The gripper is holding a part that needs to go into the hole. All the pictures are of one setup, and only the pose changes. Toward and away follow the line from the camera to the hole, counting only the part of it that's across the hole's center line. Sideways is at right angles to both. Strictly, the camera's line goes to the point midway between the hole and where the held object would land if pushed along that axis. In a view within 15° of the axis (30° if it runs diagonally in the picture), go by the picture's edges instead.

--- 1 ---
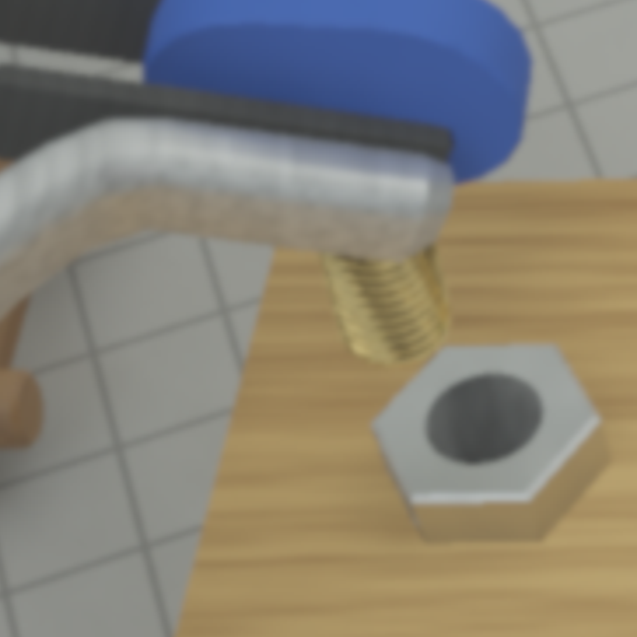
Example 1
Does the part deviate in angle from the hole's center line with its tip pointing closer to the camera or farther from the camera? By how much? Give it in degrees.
Farther, 8.2 degrees
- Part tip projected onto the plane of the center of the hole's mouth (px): (430, 426)
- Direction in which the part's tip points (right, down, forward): [-0.04, 0.55, 0.83]

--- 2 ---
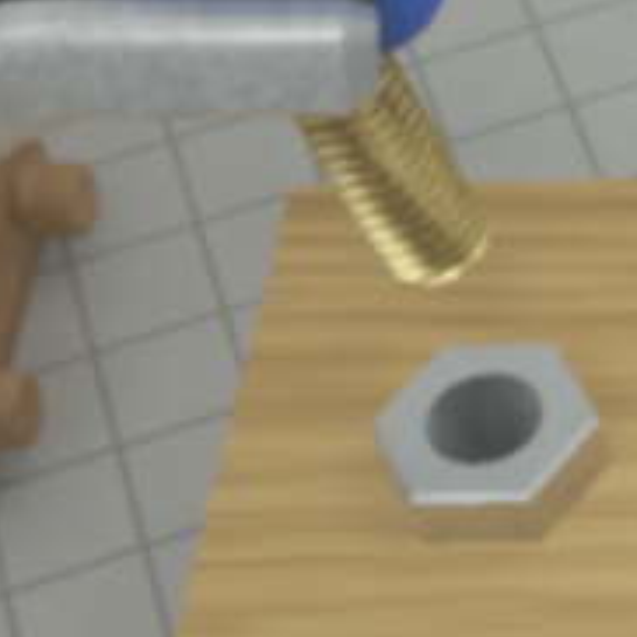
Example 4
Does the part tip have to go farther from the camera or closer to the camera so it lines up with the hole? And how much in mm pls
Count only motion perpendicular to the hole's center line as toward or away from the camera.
Farther, 2.0 mm
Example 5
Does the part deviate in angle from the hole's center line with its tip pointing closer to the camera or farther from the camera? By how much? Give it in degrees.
Closer, 6.8 degrees
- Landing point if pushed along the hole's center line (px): (497, 435)
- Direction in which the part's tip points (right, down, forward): [0.27, 0.66, 0.70]

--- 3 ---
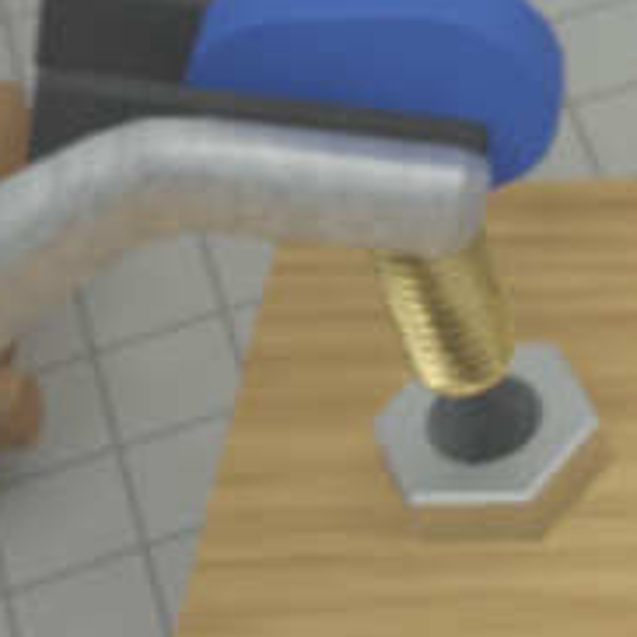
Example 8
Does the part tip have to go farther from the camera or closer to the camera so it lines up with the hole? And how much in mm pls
0.0 mm
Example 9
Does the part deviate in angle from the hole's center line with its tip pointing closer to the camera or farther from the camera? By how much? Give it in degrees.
0.0 degrees
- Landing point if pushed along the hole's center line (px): (484, 418)
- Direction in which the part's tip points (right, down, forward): [0.07, 0.64, 0.76]

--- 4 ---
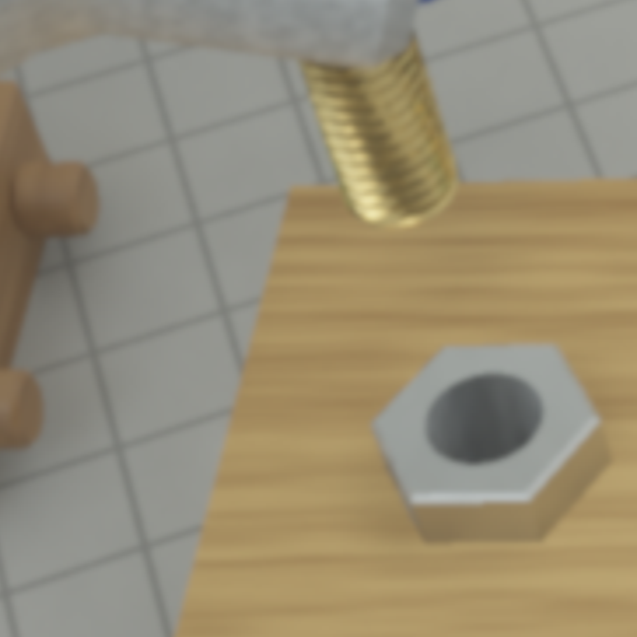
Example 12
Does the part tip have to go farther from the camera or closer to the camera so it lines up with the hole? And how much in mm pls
Closer, 1.3 mm
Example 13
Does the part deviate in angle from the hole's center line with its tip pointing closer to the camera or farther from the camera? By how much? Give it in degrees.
Farther, 0.2 degrees
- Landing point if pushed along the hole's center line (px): (472, 408)
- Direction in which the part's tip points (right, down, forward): [0.07, 0.64, 0.76]

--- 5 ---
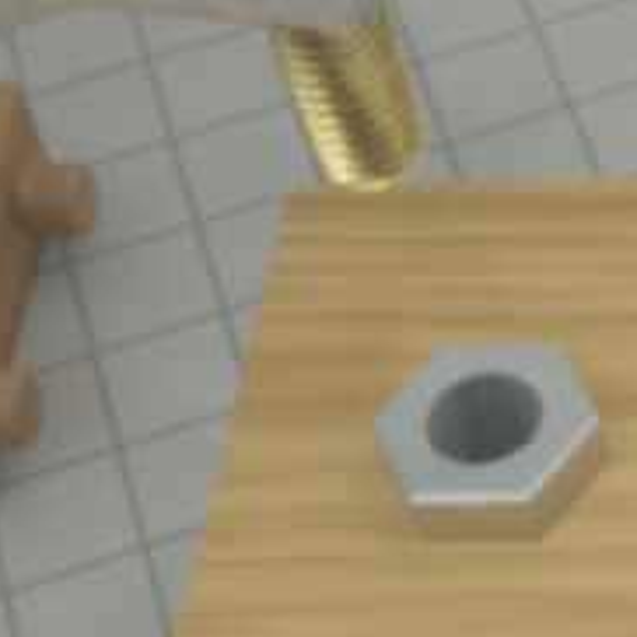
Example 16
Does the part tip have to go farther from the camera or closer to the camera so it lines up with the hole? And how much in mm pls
Closer, 7.3 mm
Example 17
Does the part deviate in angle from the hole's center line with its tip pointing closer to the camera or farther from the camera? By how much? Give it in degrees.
0.0 degrees
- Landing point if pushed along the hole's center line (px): (438, 356)
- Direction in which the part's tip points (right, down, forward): [0.07, 0.64, 0.76]

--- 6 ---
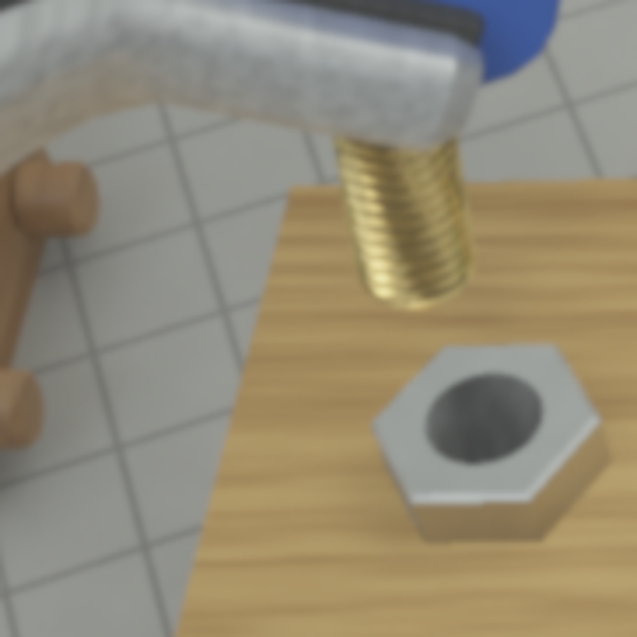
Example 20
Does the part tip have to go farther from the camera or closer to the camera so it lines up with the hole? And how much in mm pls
Farther, 5.4 mm
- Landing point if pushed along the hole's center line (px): (484, 475)
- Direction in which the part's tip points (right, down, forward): [-0.03, 0.66, 0.75]
